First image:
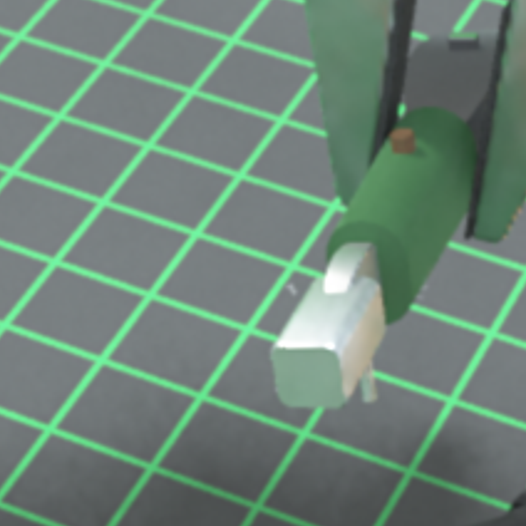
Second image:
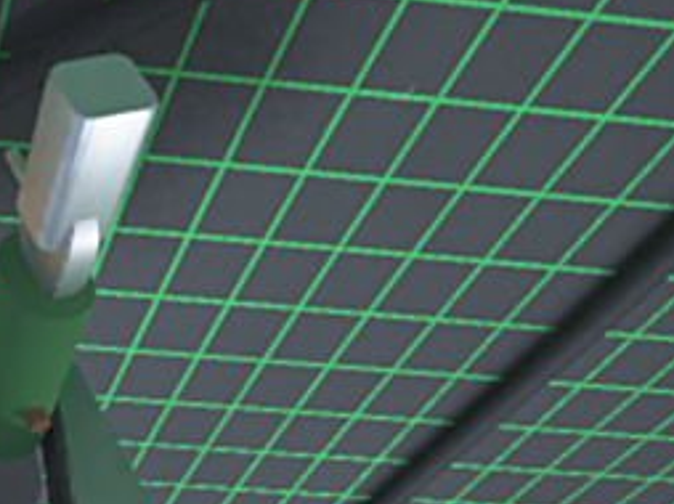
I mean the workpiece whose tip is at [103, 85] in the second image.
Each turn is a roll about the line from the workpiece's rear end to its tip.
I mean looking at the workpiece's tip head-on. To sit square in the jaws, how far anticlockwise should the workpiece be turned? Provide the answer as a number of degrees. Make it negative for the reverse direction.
-15

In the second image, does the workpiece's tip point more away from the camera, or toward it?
toward

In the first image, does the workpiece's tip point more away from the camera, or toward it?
toward
